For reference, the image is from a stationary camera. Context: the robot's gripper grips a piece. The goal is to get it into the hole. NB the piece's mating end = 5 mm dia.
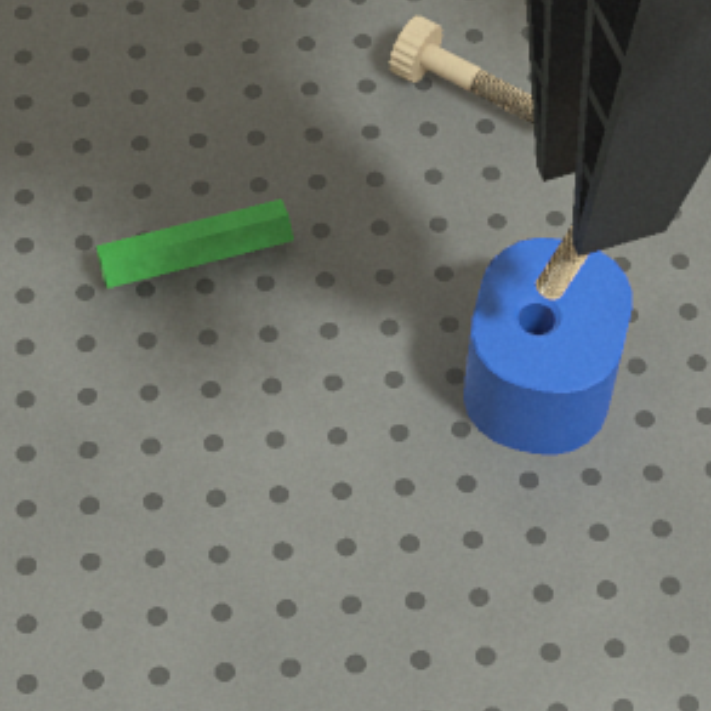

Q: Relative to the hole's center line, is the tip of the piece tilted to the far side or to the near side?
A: Near side
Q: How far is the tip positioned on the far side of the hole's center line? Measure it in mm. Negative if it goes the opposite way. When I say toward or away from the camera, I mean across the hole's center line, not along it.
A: -6.5
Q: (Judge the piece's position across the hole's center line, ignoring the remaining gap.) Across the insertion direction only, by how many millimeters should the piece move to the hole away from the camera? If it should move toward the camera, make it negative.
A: +6.5 mm
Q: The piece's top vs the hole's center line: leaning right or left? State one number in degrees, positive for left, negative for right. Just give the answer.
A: -17
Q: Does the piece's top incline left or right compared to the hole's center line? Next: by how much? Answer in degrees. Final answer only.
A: Right, 17 deg
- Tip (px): (548, 288)
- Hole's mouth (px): (537, 315)
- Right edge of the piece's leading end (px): (561, 293)
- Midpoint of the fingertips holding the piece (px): (600, 198)
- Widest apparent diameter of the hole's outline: 38 px
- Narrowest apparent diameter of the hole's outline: 31 px
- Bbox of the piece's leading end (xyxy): [534, 277, 562, 300]
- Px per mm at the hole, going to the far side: 4.9
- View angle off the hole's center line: 33 deg
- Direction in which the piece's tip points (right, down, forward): [-0.34, 0.54, 0.77]
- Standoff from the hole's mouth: 18.7 mm
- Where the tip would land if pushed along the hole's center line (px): (538, 348)
